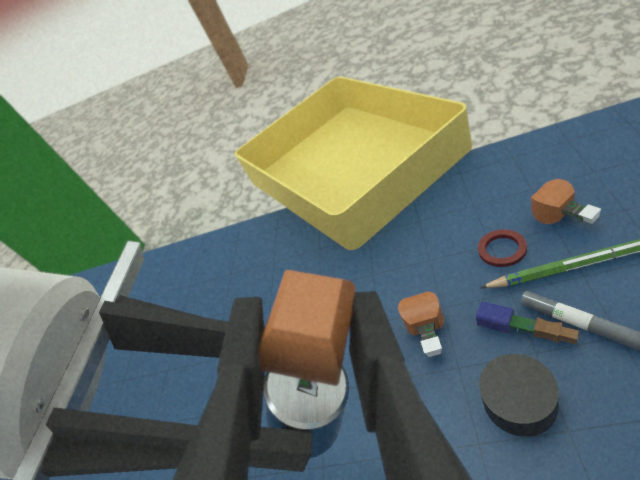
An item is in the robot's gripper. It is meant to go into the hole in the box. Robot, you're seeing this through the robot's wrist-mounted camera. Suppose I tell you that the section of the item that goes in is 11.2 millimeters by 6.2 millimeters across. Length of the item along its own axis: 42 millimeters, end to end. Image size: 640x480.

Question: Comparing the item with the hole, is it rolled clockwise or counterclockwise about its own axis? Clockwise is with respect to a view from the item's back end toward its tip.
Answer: clockwise
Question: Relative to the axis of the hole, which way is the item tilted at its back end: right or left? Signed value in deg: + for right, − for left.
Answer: -2
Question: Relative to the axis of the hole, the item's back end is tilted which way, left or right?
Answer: left
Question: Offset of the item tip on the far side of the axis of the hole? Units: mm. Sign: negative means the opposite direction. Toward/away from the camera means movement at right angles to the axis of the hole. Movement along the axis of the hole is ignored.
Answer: -8.2
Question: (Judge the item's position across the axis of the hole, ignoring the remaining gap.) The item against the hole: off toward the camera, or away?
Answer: toward the camera
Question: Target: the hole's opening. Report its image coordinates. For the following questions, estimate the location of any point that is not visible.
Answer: (307, 379)
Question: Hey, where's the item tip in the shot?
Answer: (309, 377)
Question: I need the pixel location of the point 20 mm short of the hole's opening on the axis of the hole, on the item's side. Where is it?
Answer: (310, 352)
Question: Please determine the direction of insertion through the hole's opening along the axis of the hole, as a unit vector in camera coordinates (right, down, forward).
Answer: [-0.06, 0.68, 0.73]
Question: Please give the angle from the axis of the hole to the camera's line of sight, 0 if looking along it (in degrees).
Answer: 25°
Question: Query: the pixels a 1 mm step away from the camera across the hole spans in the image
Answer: 2.6
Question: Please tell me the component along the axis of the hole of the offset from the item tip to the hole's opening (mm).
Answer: 18.9 mm
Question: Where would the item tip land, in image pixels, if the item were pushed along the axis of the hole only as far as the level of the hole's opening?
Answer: (307, 401)
